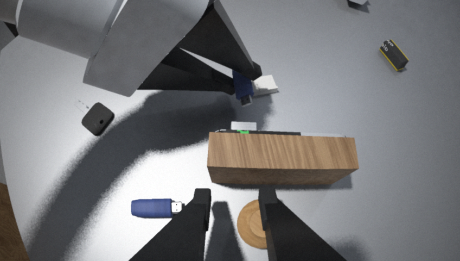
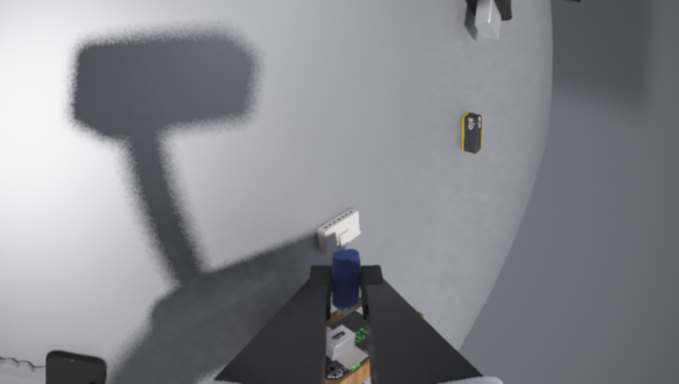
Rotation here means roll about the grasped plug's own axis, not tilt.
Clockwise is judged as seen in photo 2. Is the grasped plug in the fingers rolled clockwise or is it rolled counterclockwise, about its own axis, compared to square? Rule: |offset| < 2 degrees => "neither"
counterclockwise
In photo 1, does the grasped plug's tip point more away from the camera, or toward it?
toward
